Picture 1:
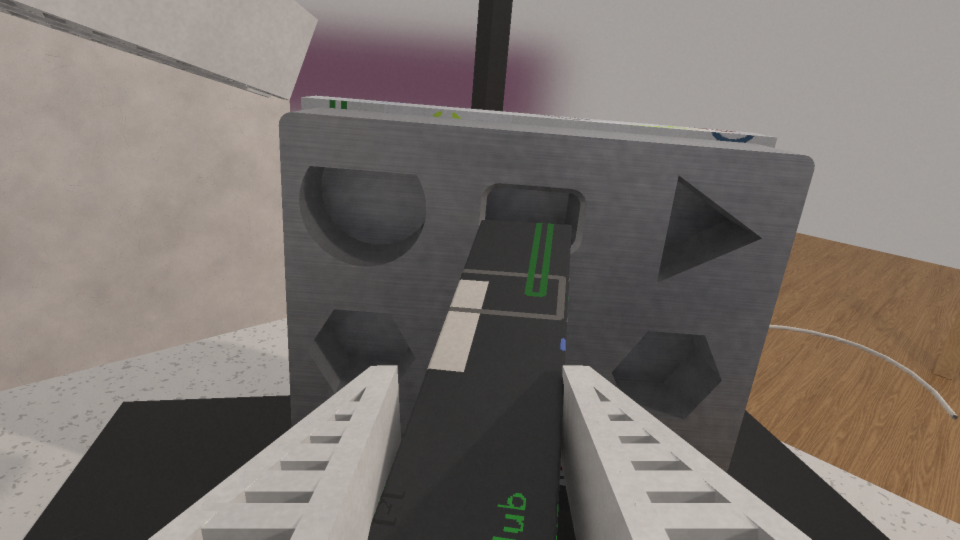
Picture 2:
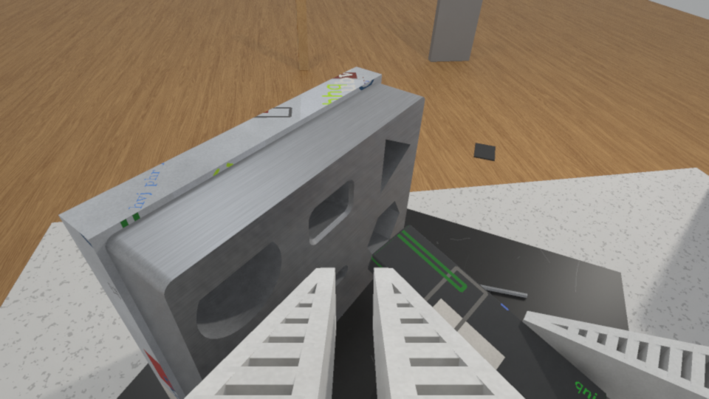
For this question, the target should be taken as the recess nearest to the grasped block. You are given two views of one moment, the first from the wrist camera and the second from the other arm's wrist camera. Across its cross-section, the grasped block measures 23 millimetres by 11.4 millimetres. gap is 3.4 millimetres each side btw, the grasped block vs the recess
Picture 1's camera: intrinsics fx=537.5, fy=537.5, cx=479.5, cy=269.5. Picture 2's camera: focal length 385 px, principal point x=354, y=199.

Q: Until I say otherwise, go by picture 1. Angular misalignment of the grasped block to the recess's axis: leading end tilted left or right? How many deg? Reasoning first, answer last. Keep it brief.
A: Leading end at x=525, y=240
50 mm back along its center line: x=499, y=371
If it were straight, that would be at x=548, y=322
The difference has a component of 45.9 px left
At about 5.67 px/mm, that's 45.9 / 5.67 = 8.1 mm
Its rear end leans asin(8.1 / 50) = 9° that way, so its leading end points right
So: right, 9 degrees
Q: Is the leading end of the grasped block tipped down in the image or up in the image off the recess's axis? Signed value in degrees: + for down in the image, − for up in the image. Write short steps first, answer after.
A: Leading end at x=525, y=240
50 mm back along its center line: x=499, y=371
If it were straight, that would be at x=548, y=322
The difference has a component of 54.0 px down in the image
At about 5.07 px/mm, that's 54.0 / 5.07 = 10.7 mm
Its rear end leans asin(10.7 / 50) = 12° that way, so its leading end points up in the image
So: -12
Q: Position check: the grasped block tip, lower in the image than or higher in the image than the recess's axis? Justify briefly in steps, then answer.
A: Leading end at x=525, y=240, recess at x=532, y=220
Gap along the axis ≈ 31.9 mm
Pushed straight in, it lands at x=517, y=211
Its miss has a component of 8.3 px up in the image
Scale that way ≈ 3.09 px/mm
Offset = 8.3 / 3.09 = 2.7 mm
So: higher
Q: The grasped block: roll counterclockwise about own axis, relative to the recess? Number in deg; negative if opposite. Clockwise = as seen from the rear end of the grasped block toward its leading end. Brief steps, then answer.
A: Across its leading end, its midline runs from x=484, y=237 to x=567, y=243
Matched to the recess, that would run from x=484, y=234 to x=567, y=245
So it's rolled about 5° counterclockwise
So: 5
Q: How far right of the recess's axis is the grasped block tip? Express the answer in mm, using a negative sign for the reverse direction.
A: -4.6
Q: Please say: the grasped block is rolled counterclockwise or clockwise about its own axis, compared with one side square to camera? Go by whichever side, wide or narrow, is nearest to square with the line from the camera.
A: counterclockwise
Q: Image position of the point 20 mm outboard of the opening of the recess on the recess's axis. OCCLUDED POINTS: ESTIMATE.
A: x=538, y=237
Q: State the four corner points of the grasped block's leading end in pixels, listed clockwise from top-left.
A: x=484, y=220, x=569, y=225, x=566, y=259, x=484, y=254
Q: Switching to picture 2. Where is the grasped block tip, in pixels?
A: x=387, y=245
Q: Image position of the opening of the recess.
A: x=332, y=211
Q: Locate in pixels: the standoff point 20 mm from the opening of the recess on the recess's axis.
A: x=369, y=230
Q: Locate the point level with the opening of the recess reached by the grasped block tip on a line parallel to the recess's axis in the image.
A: x=326, y=213
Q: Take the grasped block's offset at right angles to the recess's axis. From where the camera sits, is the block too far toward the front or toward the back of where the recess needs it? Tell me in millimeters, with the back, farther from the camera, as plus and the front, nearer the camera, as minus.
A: -4.9 mm
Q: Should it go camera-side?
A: No.
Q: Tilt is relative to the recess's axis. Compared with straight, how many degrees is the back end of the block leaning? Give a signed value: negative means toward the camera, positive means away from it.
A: +4°
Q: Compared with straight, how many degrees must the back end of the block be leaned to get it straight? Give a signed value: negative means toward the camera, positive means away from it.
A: -4°
